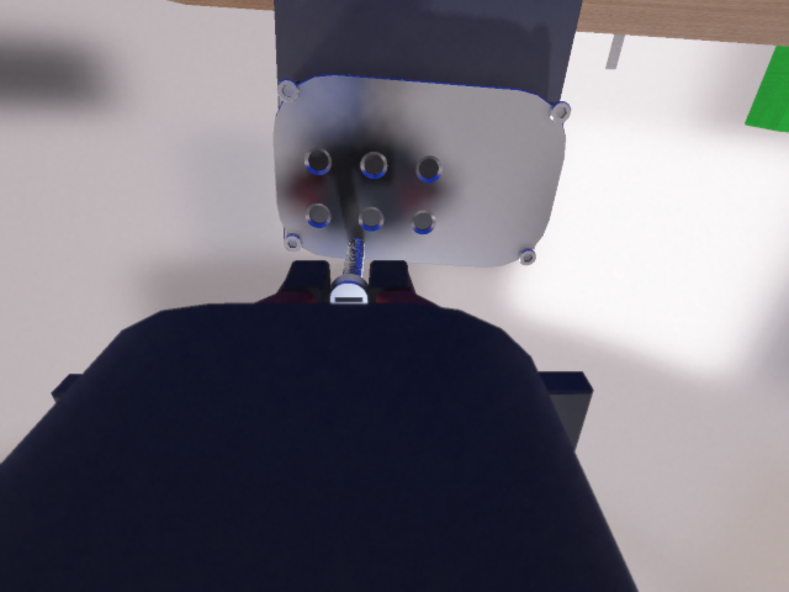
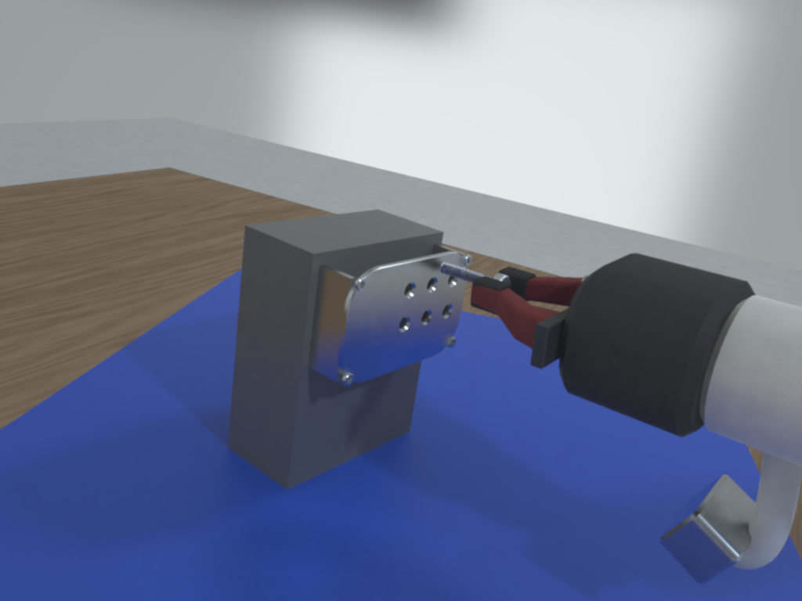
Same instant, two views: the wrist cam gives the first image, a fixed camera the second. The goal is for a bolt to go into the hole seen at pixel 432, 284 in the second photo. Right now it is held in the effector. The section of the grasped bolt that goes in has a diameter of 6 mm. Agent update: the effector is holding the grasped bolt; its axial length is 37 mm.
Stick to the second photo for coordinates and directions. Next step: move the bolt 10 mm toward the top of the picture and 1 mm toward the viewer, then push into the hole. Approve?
Not yet. That move goes the wrong way. Tilt the bolt's tail end 3 deg toward the bottom of the picture, pivoting on its tip. Shift the bolt 10 mm toward the bottom of the picture and 1 mm toward the viewer. Then guide it straight in.
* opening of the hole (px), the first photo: [371, 219]
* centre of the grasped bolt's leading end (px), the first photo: [356, 245]
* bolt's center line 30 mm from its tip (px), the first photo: [350, 287]
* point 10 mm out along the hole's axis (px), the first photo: [370, 228]
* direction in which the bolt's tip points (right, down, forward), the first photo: [-0.02, -0.50, 0.87]
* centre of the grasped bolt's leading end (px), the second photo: [443, 267]
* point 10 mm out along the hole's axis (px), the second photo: [447, 291]
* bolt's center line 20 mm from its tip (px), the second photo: [475, 277]
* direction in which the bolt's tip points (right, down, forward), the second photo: [-0.76, -0.28, 0.58]
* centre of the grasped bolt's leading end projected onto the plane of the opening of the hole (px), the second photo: [440, 266]
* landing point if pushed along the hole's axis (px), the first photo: [356, 243]
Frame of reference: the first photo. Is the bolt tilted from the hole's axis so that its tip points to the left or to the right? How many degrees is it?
0 deg
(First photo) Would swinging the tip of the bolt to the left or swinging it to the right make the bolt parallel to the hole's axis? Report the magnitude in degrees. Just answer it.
0 deg
